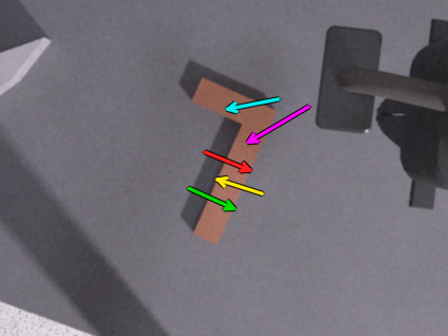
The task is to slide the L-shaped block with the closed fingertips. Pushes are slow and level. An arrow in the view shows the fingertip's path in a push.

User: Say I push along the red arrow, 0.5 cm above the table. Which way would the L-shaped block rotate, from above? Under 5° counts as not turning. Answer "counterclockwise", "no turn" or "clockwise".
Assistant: counterclockwise
